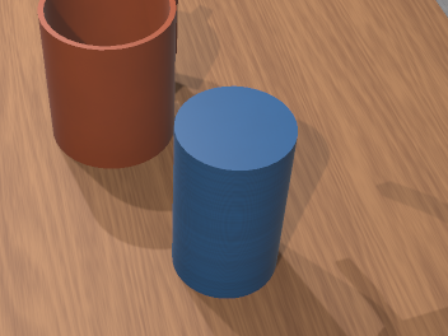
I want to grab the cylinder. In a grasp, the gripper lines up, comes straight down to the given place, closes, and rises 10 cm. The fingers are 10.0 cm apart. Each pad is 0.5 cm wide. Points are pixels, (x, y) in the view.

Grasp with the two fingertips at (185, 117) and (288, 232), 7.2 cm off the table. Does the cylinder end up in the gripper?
Yes
